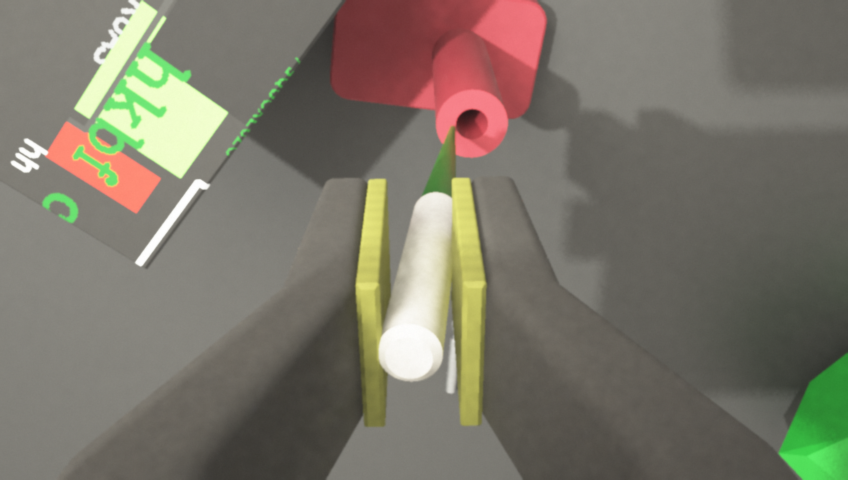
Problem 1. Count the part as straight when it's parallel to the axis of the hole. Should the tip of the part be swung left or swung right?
It should be swung left.

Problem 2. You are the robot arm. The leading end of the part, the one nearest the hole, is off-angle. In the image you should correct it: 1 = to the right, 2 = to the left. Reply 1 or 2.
2

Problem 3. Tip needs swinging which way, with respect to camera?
Toward the camera.

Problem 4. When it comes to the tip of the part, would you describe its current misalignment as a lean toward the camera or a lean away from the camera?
Away

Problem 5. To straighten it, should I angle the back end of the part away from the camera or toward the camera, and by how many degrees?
Away from the camera, 6 degrees

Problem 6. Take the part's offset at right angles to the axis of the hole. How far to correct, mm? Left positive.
-4.2 mm
